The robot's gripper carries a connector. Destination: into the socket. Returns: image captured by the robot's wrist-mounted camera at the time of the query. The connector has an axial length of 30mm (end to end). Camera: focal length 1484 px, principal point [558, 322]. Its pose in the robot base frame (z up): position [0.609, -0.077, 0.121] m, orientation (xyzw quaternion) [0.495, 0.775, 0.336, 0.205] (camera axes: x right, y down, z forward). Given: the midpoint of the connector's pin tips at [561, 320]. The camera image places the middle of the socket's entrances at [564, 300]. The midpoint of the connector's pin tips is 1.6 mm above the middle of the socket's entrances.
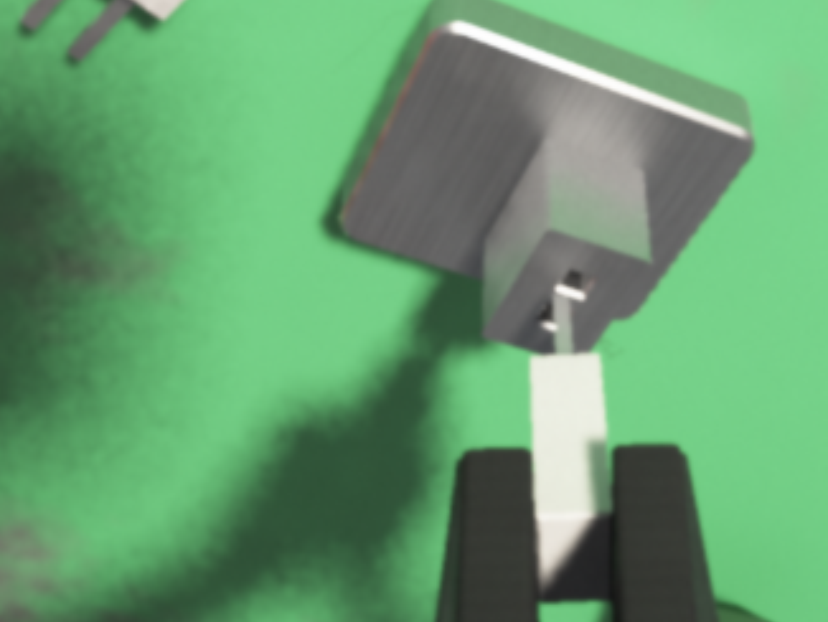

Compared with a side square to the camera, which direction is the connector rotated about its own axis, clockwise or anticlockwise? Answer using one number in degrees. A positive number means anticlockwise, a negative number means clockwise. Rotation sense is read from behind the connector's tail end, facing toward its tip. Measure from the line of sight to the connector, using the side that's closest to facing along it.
-1
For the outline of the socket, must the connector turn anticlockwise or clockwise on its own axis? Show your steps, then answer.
Across its tip, its midline runs from [553, 321] to [569, 320]
Matched to the socket, that would run from [554, 318] to [568, 323]
So it's rolled about 27° anticlockwise
Final answer: Clockwise
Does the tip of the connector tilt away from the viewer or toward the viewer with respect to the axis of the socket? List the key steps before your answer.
If it were straight, the connector would be seen about 46° from end-on
It's seen about 41° from end-on
Its tail end leans 46 - 41 = 5° toward the viewer, so its tip points away from the viewer
Final answer: Away
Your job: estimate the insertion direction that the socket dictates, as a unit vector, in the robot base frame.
[0.00, 0.00, -1.00]
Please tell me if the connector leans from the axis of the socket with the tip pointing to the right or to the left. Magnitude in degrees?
Left, 1°
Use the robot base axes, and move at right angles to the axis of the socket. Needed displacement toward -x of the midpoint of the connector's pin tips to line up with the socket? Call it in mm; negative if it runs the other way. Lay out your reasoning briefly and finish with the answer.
Move to the right ≈ 0.3 mm, along [-0.44, 0.90, 0.00]
Move away from the viewer ≈ -1.1 mm, along [0.90, 0.44, 0.00]
x: 0.3 × -0.44 + -1.1 × 0.9 = -1.1 mm
Final answer: +1.1
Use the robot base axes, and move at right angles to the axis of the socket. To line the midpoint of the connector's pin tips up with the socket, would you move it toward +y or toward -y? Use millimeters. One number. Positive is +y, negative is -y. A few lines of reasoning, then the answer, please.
Move to the right ≈ 0.3 mm, along [-0.44, 0.90, 0.00]
Move away from the viewer ≈ -1.1 mm, along [0.90, 0.44, 0.00]
y: 0.3 × 0.9 + -1.1 × 0.44 = -0.2 mm
Final answer: -0.2
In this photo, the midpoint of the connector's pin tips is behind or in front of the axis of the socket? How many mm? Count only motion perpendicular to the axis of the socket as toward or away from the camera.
Behind, 1.1 mm
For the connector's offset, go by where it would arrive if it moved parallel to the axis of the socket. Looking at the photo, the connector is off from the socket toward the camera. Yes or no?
No
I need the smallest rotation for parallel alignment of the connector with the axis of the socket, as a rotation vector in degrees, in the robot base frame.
[-1, 5, 0]
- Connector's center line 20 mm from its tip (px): [570, 472]
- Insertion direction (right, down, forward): [-0.01, -0.72, 0.69]
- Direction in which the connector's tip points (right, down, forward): [-0.04, -0.65, 0.76]
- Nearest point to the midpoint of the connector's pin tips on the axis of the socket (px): [565, 312]
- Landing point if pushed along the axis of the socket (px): [561, 309]
